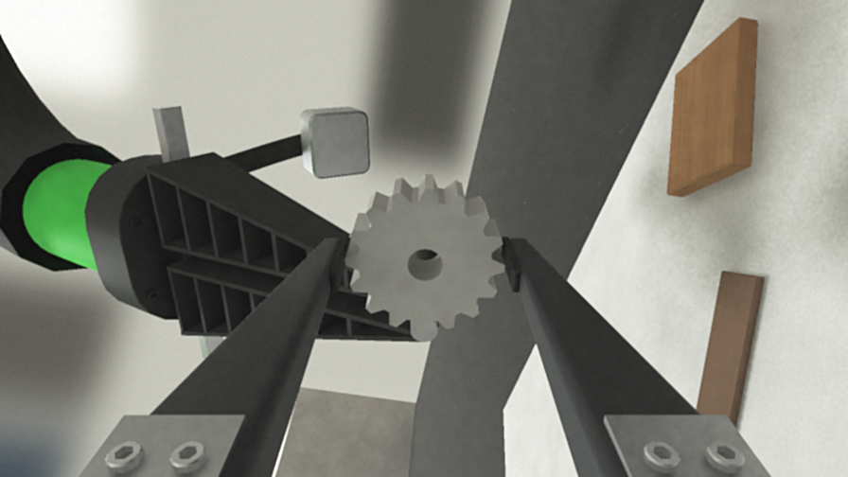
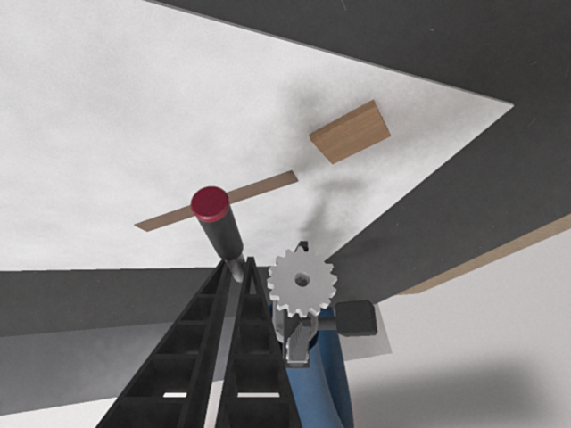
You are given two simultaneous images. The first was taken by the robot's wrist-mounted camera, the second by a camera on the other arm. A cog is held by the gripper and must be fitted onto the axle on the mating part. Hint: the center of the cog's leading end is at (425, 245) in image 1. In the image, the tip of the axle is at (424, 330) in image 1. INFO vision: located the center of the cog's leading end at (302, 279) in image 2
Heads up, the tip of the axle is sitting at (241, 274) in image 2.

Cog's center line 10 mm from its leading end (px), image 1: (425, 261)
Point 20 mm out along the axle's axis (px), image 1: (424, 367)
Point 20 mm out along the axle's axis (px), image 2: (245, 283)
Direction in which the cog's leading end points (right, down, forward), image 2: [0.04, -0.46, -0.89]
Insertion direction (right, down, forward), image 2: [0.00, -0.46, -0.89]
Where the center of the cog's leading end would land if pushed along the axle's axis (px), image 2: (303, 274)
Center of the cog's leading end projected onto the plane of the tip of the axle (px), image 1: (425, 231)

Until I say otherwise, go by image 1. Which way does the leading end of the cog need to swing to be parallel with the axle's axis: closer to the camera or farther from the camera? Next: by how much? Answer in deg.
Farther, 2 degrees

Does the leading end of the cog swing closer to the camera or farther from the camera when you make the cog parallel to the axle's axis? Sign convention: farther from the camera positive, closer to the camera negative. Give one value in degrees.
+2

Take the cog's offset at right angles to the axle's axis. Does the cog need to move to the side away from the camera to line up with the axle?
Yes
